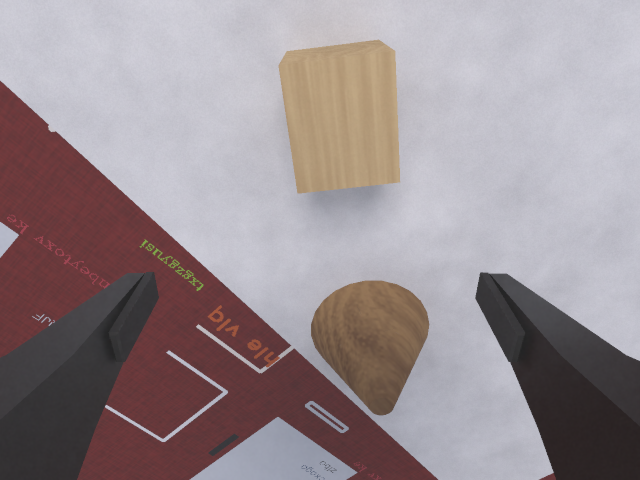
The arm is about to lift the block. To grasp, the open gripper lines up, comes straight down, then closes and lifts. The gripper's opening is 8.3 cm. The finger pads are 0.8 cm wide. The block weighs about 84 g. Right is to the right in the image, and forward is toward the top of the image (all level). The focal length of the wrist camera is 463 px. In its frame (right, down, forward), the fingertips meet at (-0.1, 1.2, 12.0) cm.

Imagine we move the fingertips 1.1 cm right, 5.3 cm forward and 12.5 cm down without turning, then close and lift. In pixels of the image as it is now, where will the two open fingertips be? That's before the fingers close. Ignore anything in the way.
(248, 31) and (434, 32)

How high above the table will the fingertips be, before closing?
2.4 cm

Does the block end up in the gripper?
No

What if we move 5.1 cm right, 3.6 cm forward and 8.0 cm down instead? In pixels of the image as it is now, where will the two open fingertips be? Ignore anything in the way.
(342, 87) and (562, 87)
